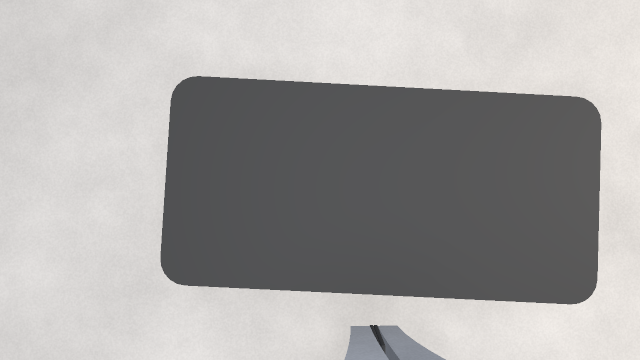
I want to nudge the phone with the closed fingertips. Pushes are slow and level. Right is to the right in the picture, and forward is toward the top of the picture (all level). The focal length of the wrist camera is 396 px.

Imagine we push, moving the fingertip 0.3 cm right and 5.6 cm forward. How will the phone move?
It slides along with almost no turn.

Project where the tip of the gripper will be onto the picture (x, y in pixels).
(380, 192)

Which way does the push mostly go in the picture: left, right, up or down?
up

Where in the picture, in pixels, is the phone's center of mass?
(381, 189)
